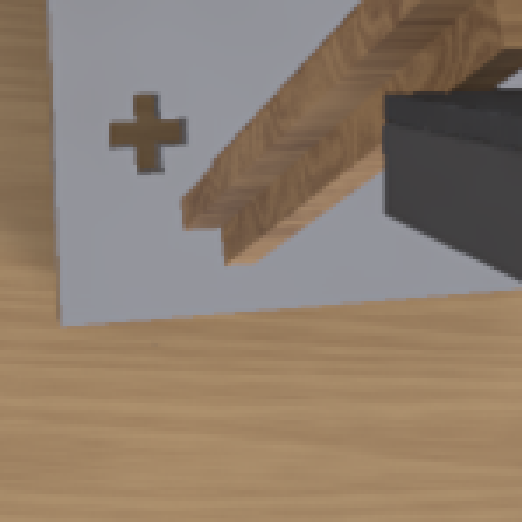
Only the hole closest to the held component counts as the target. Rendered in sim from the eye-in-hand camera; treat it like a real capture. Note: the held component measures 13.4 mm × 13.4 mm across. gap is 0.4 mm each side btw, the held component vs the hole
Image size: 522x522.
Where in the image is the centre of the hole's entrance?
[148, 133]
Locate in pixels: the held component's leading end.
[233, 211]
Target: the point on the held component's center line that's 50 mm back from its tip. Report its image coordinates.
[367, 91]
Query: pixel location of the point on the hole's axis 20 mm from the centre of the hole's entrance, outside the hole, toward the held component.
[169, 142]
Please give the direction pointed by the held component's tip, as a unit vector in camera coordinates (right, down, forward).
[-0.23, 0.36, 0.90]
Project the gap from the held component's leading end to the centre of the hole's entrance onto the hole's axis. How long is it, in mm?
Unclear from nearly end-on: probably 68 to 95 mm. A look from the side would settle it.
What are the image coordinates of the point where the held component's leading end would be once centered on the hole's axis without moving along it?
[249, 179]
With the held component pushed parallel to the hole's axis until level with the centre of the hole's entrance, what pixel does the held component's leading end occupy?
[136, 156]
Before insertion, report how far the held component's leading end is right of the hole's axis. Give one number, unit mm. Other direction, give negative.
-2.2
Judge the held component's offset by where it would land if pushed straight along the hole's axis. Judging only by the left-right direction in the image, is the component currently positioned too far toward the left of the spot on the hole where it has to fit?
Yes
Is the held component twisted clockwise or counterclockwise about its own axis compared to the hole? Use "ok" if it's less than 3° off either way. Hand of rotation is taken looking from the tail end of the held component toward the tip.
ok
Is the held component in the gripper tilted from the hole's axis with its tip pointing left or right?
left
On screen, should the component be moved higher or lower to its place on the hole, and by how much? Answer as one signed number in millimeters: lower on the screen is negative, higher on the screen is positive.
+4.0 mm
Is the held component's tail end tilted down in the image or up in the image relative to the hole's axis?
up
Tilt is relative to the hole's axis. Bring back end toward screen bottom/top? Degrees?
Toward screen bottom, 21°
